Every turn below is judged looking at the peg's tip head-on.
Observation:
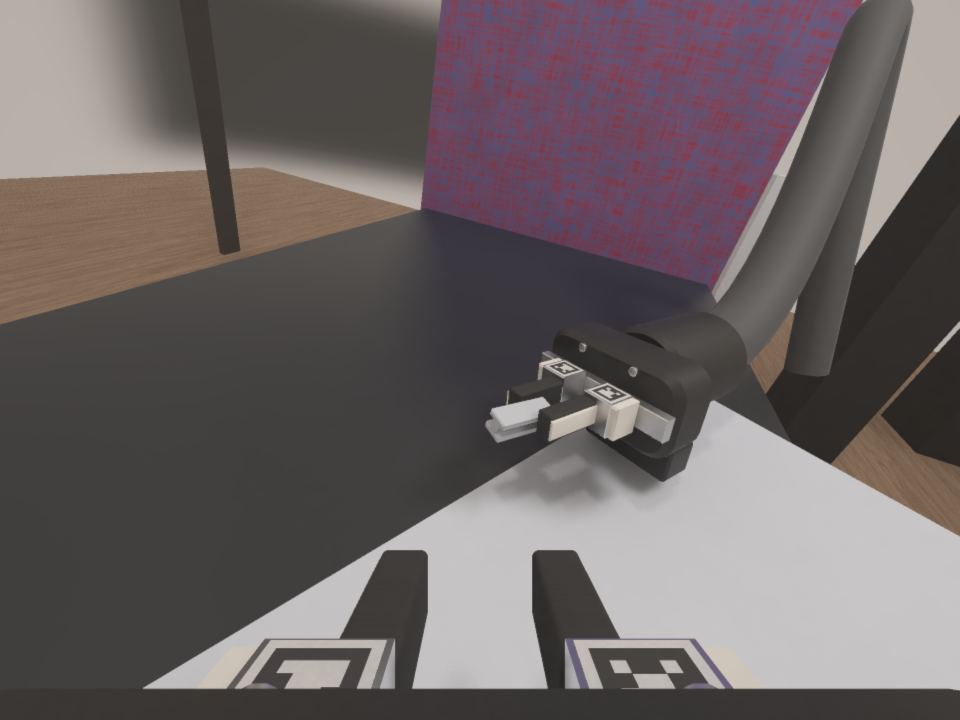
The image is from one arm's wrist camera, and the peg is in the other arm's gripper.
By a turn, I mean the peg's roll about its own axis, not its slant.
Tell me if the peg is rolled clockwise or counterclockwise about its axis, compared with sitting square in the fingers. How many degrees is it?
clockwise, 17°
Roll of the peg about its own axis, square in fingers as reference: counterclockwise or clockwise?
clockwise
